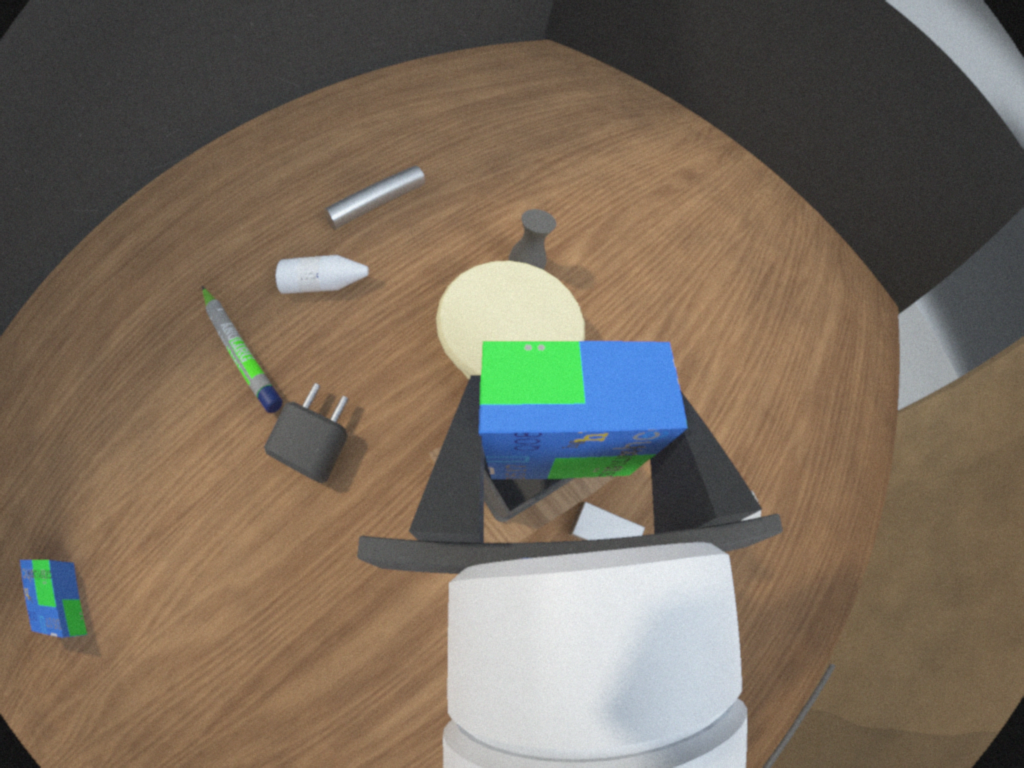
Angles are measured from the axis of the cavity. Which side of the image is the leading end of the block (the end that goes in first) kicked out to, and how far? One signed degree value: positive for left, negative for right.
-9°
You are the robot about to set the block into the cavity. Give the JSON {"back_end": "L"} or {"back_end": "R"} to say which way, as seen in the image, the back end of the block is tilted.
{"back_end": "L"}
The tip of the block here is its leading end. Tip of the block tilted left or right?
Right
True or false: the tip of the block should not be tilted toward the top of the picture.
False
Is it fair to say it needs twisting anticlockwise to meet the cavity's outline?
Yes
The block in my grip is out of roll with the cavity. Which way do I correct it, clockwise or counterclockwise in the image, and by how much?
Counterclockwise, by 32°.
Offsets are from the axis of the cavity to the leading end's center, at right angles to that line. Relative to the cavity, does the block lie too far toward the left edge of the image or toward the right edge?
It lies too far toward the right edge.
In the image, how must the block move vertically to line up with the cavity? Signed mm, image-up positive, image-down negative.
+1.4 mm
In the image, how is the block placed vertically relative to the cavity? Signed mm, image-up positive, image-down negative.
-1.4 mm
